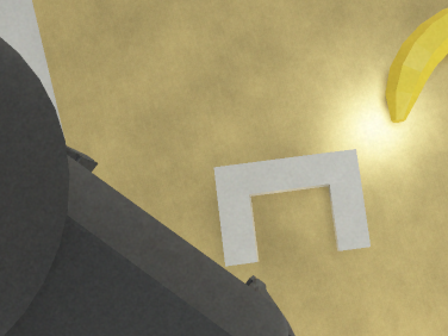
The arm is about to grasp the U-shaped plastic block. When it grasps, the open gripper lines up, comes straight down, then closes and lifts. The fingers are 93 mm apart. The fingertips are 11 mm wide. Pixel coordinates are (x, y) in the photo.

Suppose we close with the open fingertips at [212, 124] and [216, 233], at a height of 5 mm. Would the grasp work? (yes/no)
no
